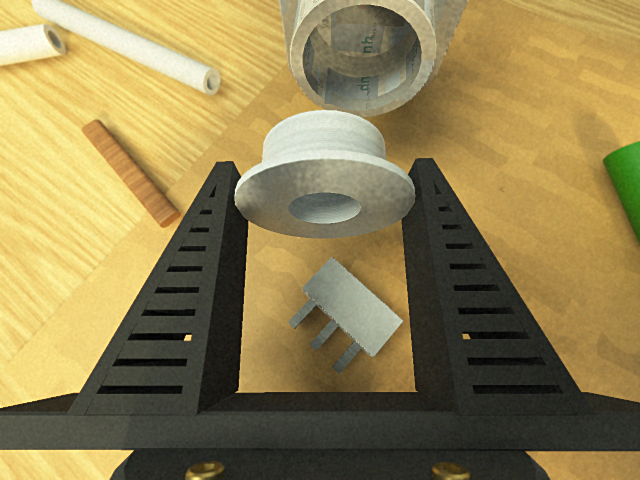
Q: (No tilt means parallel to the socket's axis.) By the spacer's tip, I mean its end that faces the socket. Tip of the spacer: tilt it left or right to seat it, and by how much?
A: Right by 6°
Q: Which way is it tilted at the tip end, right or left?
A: left
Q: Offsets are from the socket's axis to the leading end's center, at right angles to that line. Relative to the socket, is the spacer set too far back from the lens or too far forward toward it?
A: Too far back from the lens, 0.8 mm.
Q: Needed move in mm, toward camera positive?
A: 0.8 mm
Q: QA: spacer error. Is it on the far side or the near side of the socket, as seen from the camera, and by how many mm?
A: Far side, 0.8 mm
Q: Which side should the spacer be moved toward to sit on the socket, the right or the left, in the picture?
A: right
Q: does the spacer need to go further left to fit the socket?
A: no
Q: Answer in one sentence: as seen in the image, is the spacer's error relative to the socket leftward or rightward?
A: Its error is leftward.
